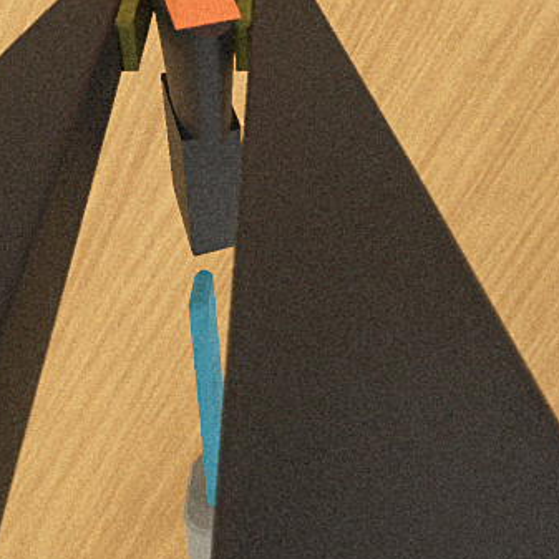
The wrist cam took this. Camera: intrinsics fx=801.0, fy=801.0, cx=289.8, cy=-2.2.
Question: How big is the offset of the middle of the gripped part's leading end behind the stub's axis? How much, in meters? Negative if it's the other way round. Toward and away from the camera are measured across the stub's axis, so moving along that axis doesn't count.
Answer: 0.0010

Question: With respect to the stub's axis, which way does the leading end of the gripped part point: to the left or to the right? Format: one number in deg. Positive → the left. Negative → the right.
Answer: 0

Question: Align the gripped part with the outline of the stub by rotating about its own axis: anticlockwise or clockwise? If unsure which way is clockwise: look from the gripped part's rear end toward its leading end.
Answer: Clockwise

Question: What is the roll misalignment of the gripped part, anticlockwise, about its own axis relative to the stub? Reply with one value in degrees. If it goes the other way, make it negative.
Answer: 18

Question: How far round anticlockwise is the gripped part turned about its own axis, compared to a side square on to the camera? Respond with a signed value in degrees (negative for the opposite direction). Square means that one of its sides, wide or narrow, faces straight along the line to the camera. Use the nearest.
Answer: 10

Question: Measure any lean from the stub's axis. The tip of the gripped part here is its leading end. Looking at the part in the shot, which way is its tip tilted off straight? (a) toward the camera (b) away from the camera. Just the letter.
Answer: b

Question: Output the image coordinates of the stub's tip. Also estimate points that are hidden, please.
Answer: (200, 285)

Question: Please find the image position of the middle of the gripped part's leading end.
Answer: (208, 213)

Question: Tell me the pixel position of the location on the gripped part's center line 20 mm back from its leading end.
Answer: (199, 105)

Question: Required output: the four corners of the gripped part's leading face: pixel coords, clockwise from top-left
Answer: (172, 185), (221, 174), (247, 244), (193, 258)

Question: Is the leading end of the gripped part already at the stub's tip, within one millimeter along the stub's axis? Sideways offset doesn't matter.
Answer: No

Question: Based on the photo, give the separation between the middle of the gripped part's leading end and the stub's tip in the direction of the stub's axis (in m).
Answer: 0.0106

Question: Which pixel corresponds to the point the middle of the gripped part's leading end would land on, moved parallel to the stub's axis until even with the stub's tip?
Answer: (214, 279)

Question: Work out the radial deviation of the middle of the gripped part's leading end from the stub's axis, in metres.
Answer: 0.0023
